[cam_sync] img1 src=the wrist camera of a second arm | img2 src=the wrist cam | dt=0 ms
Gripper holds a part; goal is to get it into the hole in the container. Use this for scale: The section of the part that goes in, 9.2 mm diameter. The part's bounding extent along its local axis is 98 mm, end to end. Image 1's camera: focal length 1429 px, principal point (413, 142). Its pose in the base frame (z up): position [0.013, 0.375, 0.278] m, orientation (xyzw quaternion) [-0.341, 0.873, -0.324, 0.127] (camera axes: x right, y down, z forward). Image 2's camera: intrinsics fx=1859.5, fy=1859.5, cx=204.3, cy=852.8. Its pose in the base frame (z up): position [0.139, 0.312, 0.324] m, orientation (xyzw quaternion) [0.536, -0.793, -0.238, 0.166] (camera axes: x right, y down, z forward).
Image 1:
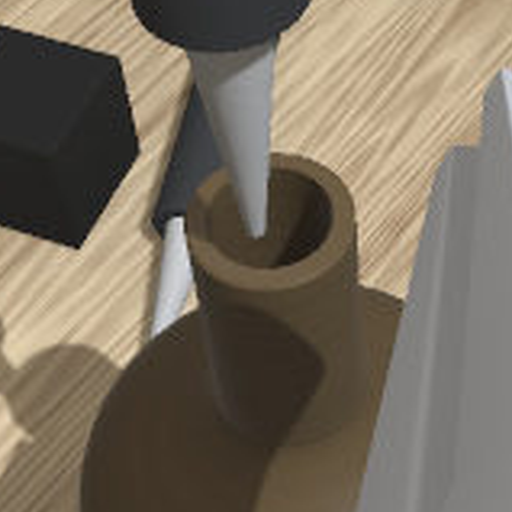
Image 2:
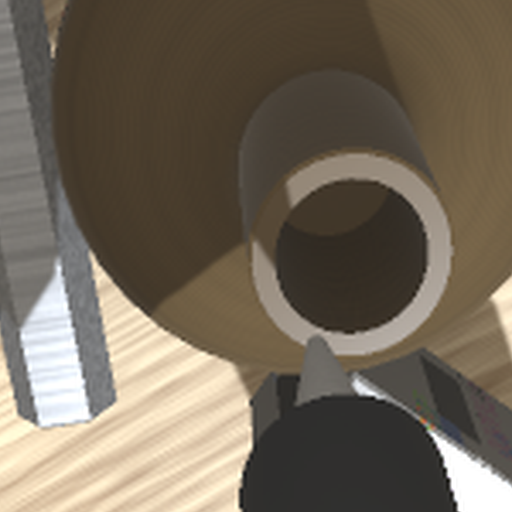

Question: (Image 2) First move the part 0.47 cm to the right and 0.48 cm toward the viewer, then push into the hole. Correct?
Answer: Yes. It's already straight, so go ahead.
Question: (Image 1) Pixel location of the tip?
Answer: (256, 230)
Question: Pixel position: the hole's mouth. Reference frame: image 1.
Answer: (269, 216)
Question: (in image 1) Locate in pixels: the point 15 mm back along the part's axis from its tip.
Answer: (242, 132)
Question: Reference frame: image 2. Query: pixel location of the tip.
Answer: (316, 345)
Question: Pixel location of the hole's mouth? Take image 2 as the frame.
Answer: (351, 257)
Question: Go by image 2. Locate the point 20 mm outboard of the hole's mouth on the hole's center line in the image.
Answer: (370, 329)
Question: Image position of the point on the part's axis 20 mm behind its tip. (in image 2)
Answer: (331, 428)
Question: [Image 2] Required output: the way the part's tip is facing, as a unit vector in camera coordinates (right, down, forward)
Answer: [-0.01, -0.56, 0.83]
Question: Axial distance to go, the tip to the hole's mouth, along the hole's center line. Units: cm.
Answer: 0.64 cm
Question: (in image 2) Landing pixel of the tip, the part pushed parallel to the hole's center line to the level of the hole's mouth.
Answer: (312, 322)
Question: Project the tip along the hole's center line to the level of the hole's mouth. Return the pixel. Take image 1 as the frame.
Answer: (261, 267)
